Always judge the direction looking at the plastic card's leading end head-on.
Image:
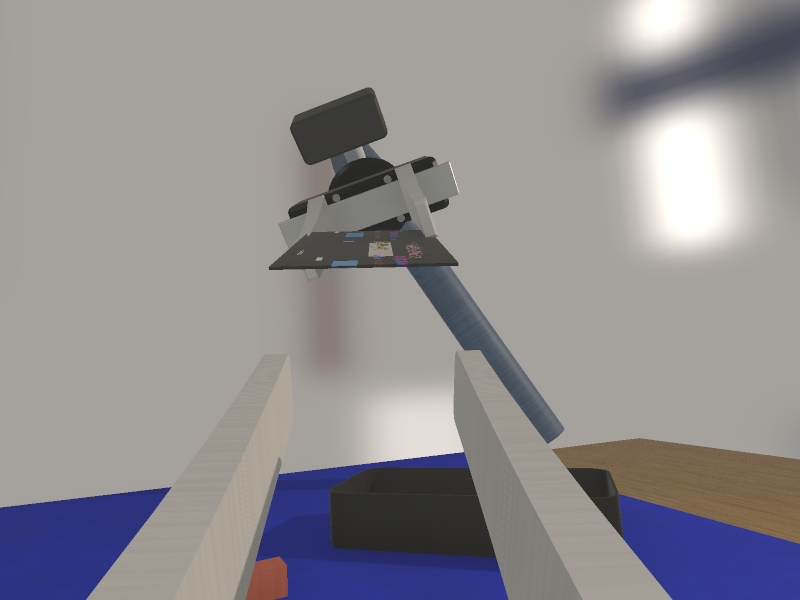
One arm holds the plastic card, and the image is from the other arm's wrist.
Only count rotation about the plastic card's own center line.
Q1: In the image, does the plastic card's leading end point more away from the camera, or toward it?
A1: Toward
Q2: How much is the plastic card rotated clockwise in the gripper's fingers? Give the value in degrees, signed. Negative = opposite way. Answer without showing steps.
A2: 18.6
